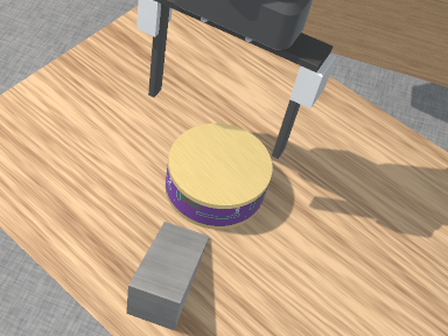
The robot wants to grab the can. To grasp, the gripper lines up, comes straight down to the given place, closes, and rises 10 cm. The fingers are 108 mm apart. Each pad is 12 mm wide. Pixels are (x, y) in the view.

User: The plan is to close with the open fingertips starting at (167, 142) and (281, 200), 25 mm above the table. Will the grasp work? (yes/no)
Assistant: yes
